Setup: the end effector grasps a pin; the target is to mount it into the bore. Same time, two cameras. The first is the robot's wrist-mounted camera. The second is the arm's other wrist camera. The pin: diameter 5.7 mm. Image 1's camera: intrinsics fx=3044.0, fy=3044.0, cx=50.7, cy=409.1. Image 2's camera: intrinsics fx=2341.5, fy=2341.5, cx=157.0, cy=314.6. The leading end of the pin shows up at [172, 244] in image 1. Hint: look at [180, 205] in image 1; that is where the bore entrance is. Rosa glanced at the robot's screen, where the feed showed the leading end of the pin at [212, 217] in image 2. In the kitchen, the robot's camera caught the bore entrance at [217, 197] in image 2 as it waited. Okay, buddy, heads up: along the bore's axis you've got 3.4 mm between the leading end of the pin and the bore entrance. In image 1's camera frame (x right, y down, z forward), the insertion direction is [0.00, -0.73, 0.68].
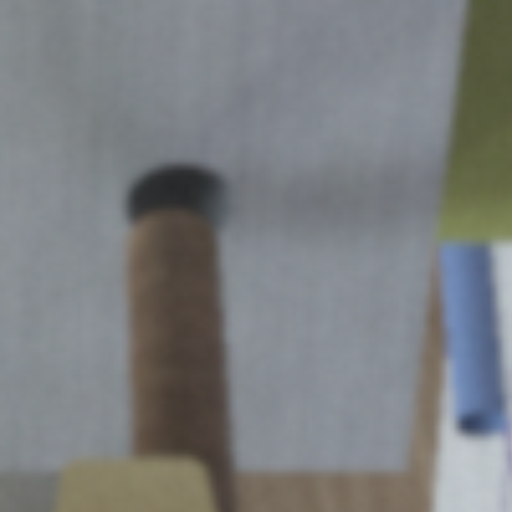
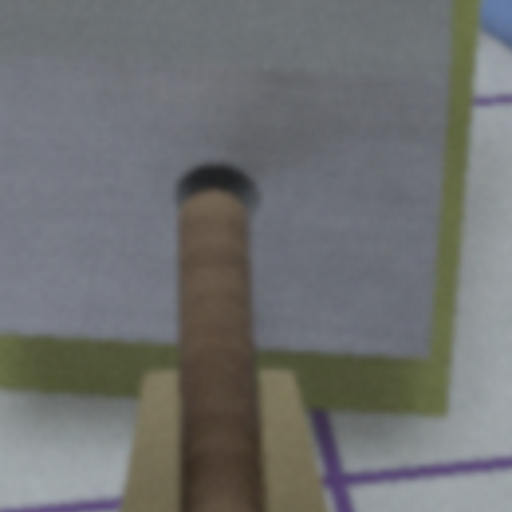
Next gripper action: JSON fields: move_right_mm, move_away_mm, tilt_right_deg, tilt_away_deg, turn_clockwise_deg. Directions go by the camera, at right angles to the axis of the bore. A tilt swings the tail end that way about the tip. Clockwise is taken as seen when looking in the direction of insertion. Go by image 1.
{"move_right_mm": 0.6, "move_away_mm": 0.0, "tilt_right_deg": 0, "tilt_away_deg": 6, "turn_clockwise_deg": 0}
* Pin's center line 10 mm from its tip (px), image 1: [177, 350]
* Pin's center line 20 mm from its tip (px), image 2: [217, 388]
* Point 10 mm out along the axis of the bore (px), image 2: [205, 277]
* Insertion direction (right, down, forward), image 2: [0.11, -0.65, 0.75]
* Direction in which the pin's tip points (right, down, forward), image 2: [0.00, -0.65, 0.76]
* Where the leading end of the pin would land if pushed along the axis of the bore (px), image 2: [216, 191]
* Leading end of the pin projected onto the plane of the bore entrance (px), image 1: [170, 205]
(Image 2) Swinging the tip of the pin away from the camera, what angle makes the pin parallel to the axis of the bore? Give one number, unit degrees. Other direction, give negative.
-0.9
